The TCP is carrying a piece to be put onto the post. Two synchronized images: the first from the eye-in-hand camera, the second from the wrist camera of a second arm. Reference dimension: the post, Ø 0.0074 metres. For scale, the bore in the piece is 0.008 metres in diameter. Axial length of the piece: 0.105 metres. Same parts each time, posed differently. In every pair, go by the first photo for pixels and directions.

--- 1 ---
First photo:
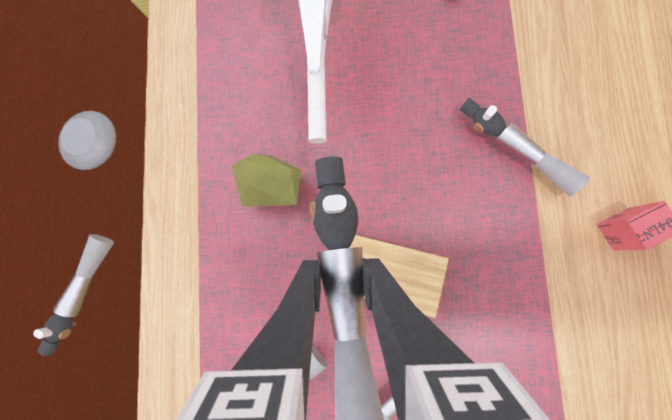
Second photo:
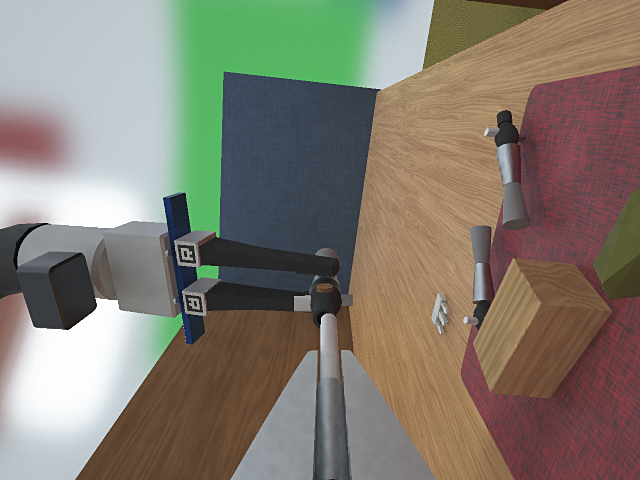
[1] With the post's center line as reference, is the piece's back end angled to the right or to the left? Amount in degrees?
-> right, 5 deg
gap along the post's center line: 9.2 mm

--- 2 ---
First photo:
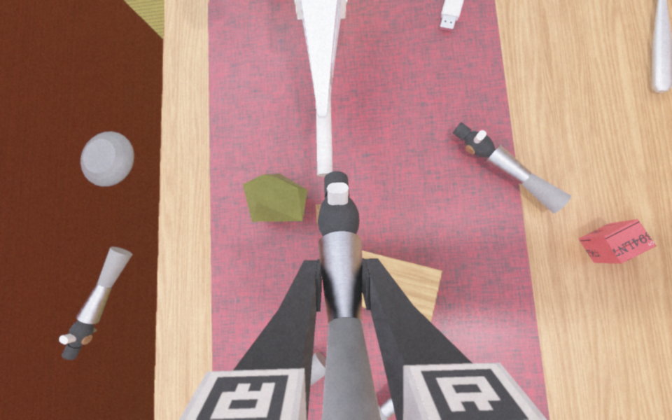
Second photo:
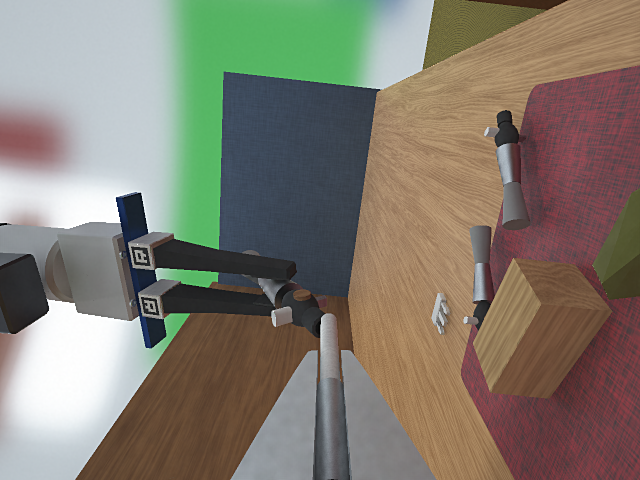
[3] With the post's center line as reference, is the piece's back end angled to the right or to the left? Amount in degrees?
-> right, 1 deg
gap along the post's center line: 2.9 mm

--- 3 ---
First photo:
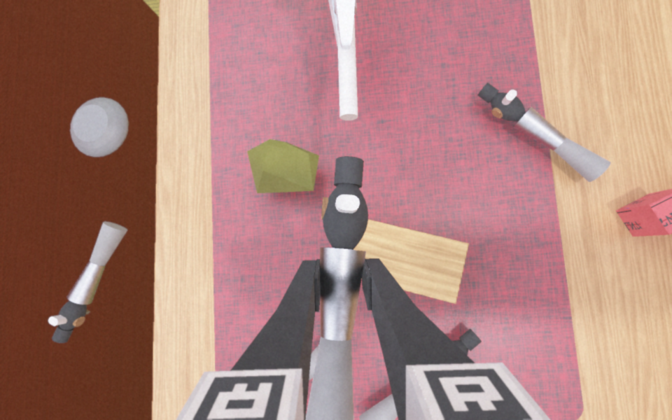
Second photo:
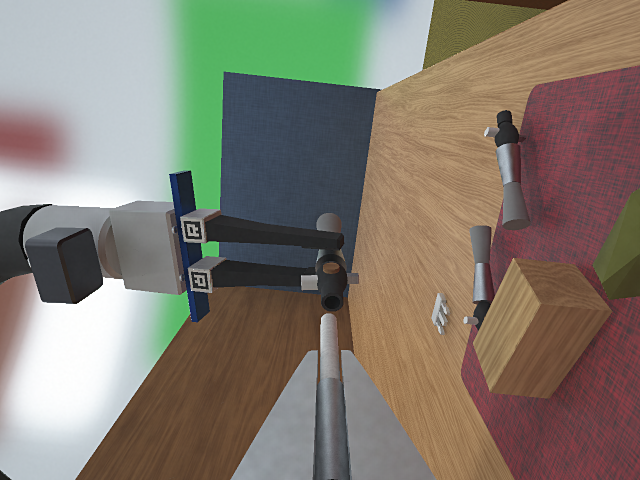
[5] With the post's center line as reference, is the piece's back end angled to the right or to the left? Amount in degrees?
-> left, 6 deg
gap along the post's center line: 17.7 mm

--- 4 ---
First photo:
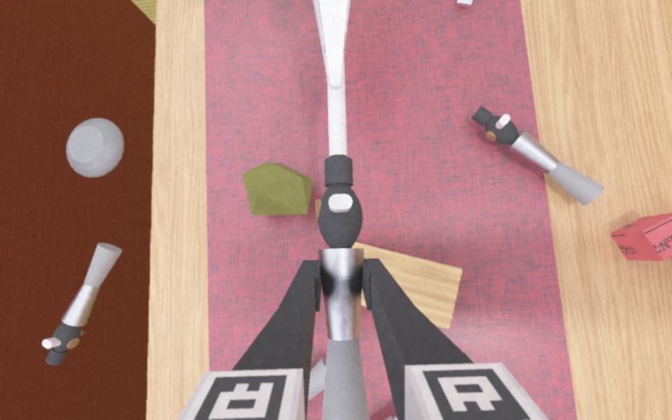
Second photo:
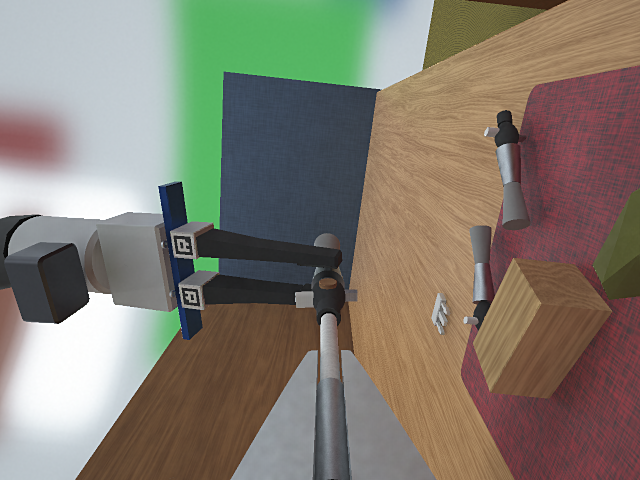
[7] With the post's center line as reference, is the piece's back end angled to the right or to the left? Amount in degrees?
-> 0 deg
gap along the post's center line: 1.3 mm

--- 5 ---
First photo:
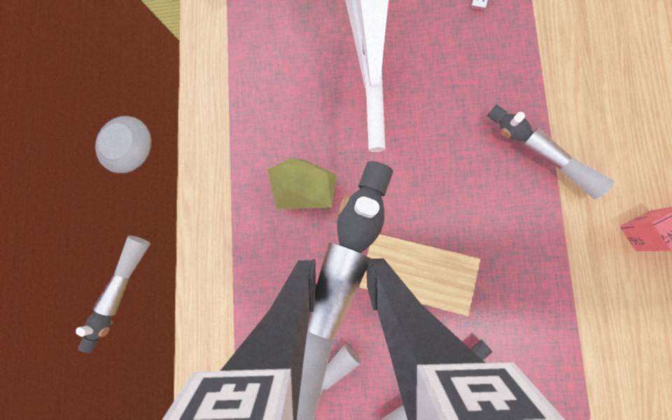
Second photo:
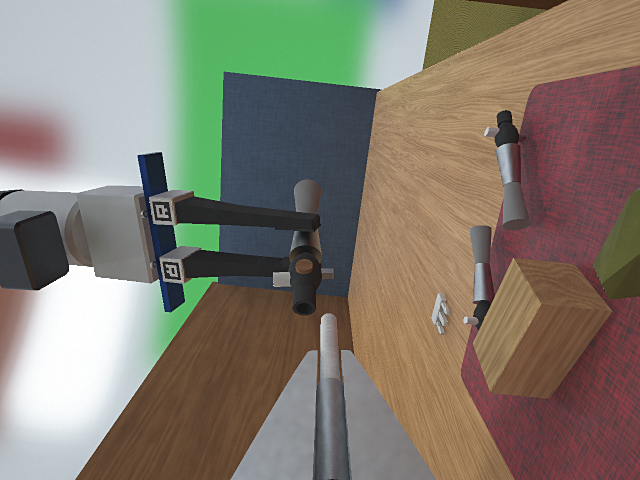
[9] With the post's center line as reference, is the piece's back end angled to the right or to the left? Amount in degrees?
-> left, 22 deg
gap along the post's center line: 11.1 mm
